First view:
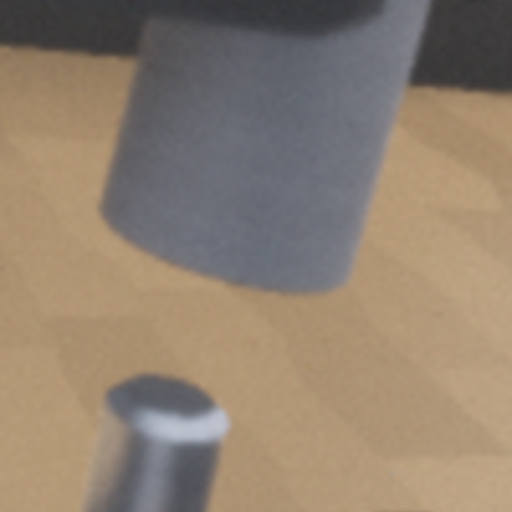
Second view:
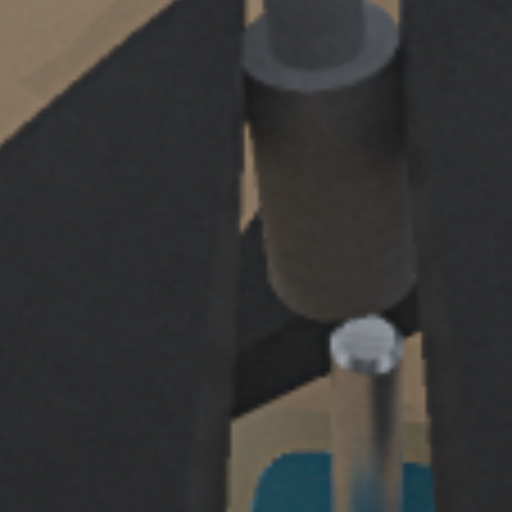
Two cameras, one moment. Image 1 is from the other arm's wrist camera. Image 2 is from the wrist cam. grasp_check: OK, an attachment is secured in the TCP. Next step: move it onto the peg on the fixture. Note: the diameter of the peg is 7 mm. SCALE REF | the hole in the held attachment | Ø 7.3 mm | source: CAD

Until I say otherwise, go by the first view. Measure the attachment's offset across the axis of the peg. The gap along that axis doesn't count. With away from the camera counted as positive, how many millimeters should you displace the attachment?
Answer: -2 mm

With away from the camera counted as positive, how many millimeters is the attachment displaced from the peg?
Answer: 2 mm

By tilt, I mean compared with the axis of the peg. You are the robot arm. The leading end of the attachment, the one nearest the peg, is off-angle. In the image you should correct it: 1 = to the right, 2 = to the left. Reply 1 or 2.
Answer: 1

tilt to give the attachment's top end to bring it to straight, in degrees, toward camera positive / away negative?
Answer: +4°

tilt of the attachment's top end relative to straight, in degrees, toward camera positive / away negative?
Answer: -4°
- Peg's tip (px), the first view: (169, 396)
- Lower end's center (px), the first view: (222, 245)
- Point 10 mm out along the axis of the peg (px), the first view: (206, 226)
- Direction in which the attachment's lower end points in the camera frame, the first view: [-0.24, 0.96, 0.16]
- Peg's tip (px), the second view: (367, 337)
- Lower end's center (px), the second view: (345, 265)
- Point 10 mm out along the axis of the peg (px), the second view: (366, 253)
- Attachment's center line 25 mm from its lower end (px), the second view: (317, 36)
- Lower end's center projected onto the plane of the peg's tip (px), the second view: (345, 337)
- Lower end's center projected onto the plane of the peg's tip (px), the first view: (190, 388)

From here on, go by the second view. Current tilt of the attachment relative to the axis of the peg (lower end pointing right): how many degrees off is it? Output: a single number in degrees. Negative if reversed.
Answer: 5
